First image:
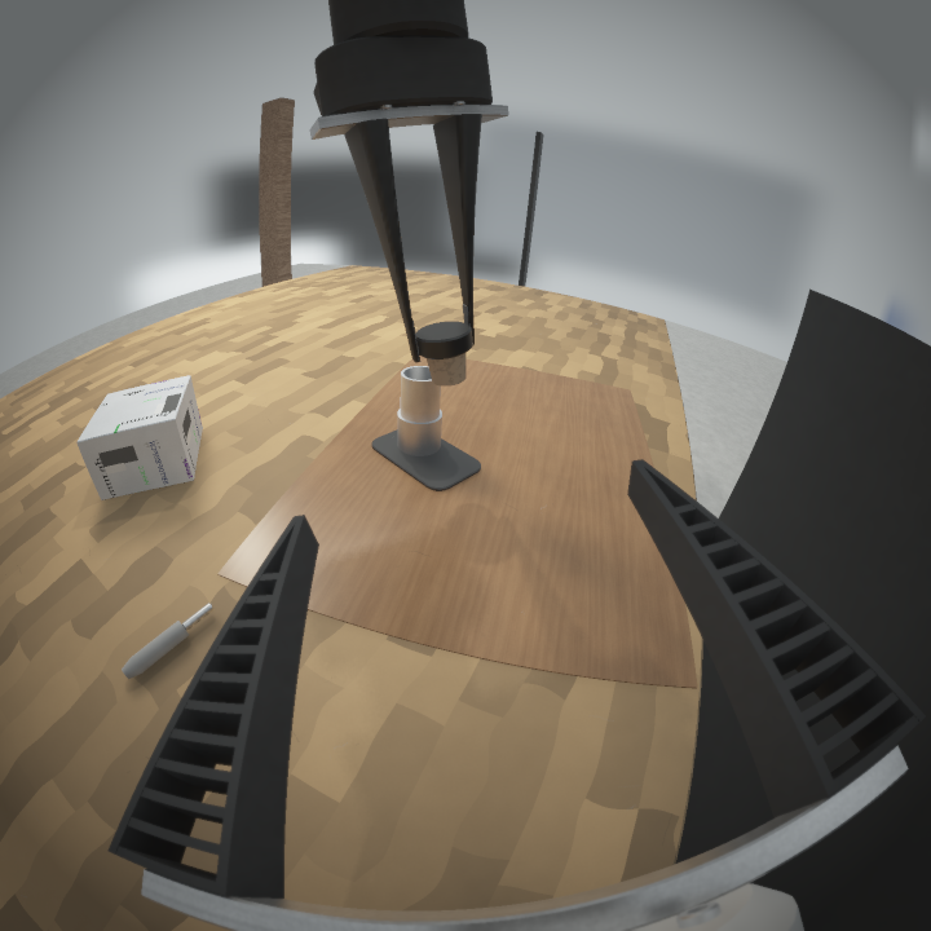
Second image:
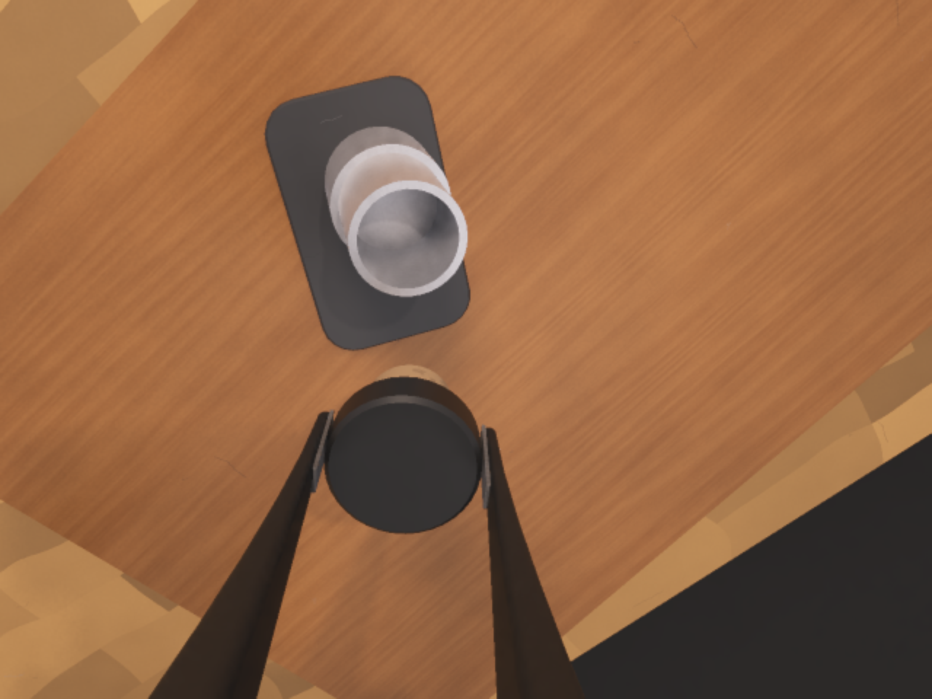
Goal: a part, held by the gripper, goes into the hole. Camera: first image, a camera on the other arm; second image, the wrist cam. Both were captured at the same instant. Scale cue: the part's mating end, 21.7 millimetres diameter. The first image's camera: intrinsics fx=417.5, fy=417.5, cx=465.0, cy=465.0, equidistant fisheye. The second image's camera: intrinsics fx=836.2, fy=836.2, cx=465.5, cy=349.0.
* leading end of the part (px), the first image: (449, 378)
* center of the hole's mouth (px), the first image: (421, 373)
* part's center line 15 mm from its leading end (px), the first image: (445, 353)
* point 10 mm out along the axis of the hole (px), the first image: (422, 358)
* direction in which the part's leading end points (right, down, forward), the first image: [0.10, 0.78, 0.62]
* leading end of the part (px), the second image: (409, 404)
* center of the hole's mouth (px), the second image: (408, 240)
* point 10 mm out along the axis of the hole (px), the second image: (415, 254)
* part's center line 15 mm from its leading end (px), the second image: (406, 435)
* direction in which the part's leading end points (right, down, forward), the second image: [-0.02, -0.37, 0.93]
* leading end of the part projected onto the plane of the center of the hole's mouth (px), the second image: (403, 383)
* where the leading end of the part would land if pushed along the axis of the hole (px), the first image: (448, 394)
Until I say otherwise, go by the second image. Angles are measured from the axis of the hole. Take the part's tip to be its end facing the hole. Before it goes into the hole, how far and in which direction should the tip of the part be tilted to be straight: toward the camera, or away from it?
6° toward the camera
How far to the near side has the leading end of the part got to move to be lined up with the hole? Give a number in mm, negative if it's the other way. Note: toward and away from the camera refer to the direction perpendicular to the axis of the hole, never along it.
32
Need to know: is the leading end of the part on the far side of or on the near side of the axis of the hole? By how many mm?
32 mm to the far side
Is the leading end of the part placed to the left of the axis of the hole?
yes
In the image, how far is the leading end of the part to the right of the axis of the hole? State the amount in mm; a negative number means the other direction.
-13
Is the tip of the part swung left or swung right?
It's swung right.
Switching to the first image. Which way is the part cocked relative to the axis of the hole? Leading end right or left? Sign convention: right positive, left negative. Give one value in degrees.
11
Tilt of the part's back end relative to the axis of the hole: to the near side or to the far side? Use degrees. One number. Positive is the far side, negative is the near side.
-3
